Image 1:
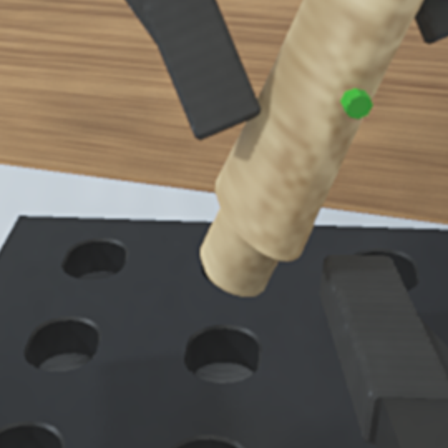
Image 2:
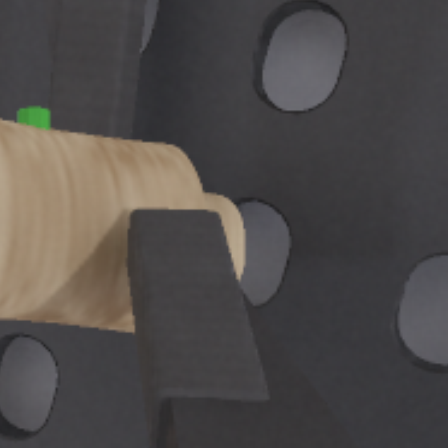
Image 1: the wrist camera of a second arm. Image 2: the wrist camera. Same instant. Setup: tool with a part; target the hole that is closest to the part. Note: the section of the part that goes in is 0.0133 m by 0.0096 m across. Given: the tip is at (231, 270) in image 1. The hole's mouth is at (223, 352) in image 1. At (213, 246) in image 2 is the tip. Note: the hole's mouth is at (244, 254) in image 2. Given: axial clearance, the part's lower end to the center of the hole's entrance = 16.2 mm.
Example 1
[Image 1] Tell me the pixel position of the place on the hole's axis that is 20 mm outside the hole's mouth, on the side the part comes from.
(222, 245)

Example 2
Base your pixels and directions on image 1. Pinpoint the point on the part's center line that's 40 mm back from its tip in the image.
(343, 34)

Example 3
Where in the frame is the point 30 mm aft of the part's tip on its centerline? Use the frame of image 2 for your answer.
(64, 226)

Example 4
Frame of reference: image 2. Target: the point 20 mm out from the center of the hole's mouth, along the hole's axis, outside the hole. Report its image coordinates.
(215, 258)

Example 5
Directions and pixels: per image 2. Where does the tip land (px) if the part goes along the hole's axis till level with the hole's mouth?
(236, 244)

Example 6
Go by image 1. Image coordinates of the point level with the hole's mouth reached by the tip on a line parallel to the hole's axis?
(231, 356)

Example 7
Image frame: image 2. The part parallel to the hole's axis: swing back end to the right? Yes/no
Yes

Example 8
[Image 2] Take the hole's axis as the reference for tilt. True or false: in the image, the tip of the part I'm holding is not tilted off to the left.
True

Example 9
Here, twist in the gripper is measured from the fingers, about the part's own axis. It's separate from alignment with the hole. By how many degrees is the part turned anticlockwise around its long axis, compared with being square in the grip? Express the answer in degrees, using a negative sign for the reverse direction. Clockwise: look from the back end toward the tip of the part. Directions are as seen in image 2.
2

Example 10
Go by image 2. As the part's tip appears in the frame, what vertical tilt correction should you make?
Tip tilted up

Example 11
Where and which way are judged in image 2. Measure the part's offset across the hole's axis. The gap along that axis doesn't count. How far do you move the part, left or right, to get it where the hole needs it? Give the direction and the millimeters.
1.0 mm right

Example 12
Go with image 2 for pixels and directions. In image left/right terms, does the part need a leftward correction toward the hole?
No

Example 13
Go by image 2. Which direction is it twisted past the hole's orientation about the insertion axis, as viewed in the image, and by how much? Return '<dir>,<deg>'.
counterclockwise,19

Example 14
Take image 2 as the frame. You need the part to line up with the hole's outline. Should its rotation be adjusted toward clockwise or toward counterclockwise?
It should be adjusted toward clockwise.

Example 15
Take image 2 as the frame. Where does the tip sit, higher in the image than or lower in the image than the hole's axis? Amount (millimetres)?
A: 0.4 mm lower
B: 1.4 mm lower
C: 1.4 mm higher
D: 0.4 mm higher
C

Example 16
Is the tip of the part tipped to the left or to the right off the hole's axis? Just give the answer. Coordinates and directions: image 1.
Left

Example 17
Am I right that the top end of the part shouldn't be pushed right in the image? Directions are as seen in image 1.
Yes
